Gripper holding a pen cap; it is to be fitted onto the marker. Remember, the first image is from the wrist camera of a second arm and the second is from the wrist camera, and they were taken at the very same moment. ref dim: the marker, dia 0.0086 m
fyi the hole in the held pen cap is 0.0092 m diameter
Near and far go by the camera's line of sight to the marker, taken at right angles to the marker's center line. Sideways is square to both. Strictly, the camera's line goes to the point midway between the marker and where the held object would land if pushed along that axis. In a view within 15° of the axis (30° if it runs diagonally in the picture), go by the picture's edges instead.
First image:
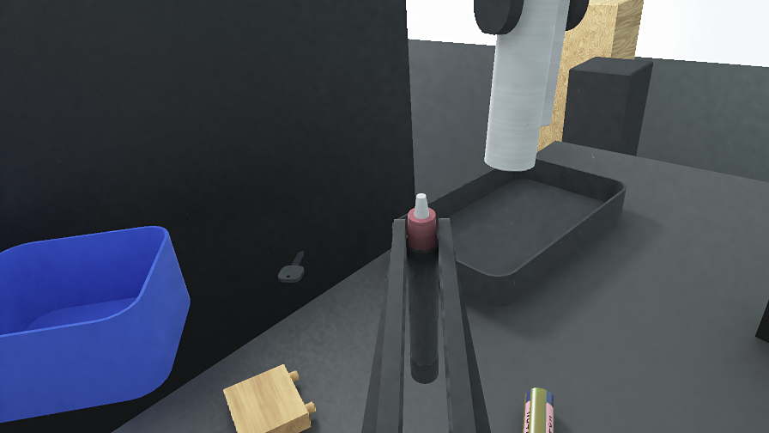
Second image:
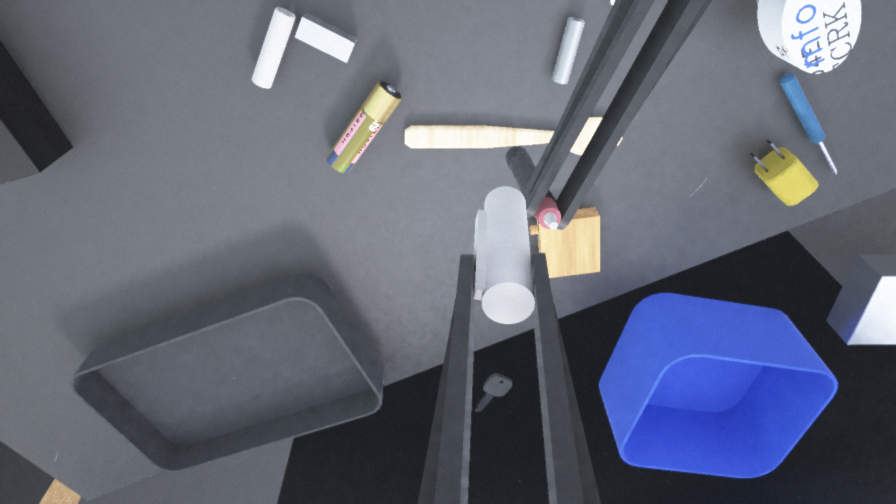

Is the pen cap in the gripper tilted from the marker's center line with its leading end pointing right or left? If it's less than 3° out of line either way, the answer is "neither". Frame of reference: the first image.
neither

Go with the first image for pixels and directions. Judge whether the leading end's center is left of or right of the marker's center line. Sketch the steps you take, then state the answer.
Leading end at (509, 162), marker at (421, 195)
Gap along the axis ≈ 12.3 mm
Pushed straight on, it lands at (505, 203)
Its miss has a component of 84.0 px right
Scale that way ≈ 3.76 px/mm
Offset = 84.0 / 3.76 = 22.3 mm
=> right

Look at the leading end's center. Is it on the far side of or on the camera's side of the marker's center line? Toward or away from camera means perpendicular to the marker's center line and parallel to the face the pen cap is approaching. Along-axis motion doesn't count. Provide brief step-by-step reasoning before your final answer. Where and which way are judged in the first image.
The first image: leading end at (509, 162), marker at (421, 195)
The second image: leading end at (504, 204), marker at (553, 225)
Let g be the gap along the axis, d the offset away from the first image's camera, and s the offset to the right in the first image
s ≈ 22.3 mm
In the first image it looks 7.7 mm out along the axis: 0.83 g + 0.56 d - 0.06 s = 7.7
In the second image it looks -9.6 mm across the axis (right is positive): -0.86 d - 0.52 s = -9.6
Solving: g = 12.5 mm, d = -2.3 mm
=> camera's side

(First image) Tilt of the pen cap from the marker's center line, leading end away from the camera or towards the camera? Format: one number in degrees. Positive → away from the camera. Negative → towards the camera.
-10
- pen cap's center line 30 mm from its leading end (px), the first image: (524, 35)
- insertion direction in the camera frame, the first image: [0.06, 0.81, 0.59]
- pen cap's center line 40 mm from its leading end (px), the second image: (507, 284)
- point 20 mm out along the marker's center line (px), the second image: (568, 252)
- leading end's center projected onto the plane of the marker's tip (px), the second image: (499, 190)

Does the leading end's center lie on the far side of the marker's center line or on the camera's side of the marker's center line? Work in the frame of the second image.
camera's side
